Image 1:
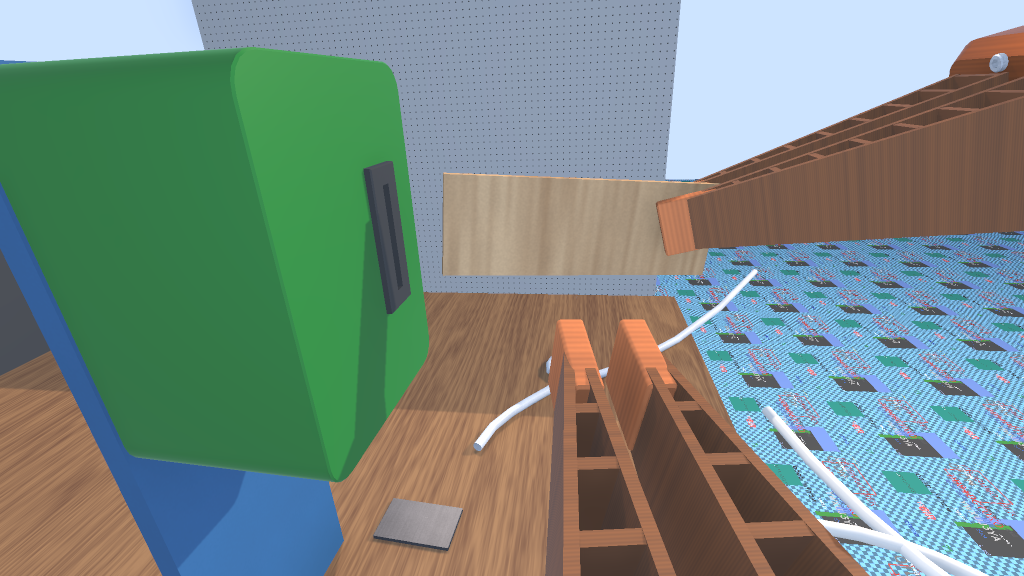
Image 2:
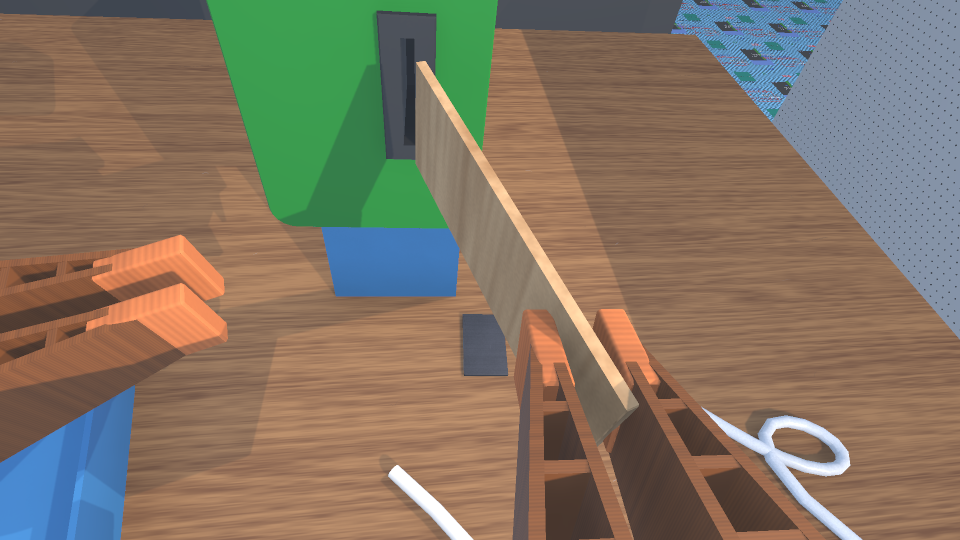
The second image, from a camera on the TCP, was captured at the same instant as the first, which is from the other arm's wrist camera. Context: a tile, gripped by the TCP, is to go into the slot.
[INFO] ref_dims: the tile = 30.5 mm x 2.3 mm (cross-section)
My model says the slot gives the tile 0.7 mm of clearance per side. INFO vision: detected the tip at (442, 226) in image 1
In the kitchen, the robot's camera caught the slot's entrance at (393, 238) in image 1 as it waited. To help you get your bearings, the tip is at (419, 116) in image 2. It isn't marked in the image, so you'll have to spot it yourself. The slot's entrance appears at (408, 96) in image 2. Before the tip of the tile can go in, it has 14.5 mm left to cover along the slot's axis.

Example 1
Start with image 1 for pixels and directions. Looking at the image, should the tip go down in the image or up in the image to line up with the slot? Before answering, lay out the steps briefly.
Tip at (442, 226), slot at (393, 238)
Gap along the axis ≈ 14.5 mm
Pushed straight in, it lands at (396, 225)
Its miss has a component of 13.1 px up in the image
Scale that way ≈ 3.39 px/mm
Offset = 13.1 / 3.39 = 3.9 mm
=> Down
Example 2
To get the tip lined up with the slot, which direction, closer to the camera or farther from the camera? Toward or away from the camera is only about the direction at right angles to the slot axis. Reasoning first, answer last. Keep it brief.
Image 1: tip at (442, 226), slot at (393, 238)
Image 2: tip at (419, 116), slot at (408, 96)
Let g be the gap along the axis, d the offset away from image 1's camera, and s the offset downward in image 1
s ≈ -3.9 mm
In image 1 it looks 14.0 mm out along the axis: 0.91 g + 0.42 d + 0.01 s = 14.0
In image 2 it looks 3.0 mm across the axis (right is positive): 0.98 d - 0.22 s = 3.0
Solving: g = 14.4 mm, d = 2.2 mm
=> Closer
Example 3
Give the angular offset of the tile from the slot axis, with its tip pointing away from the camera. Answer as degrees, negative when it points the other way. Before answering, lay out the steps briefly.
If it were straight, the tile would be seen about 71° from end-on
It's seen about 93° from end-on
Its rear end leans 93 - 71 = 22° farther from the camera, so its tip points closer to the camera
=> -22
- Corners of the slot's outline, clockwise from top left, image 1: (382, 185), (388, 183), (402, 285), (398, 290)
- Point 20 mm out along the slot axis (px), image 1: (458, 239)
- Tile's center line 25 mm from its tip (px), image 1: (525, 227)
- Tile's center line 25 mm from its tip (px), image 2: (457, 184)
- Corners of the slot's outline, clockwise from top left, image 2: (399, 38), (414, 38), (415, 145), (403, 145)
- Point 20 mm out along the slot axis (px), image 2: (406, 138)
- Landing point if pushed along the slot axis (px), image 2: (420, 86)
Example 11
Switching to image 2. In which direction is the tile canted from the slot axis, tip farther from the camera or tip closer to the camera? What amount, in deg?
5° closer
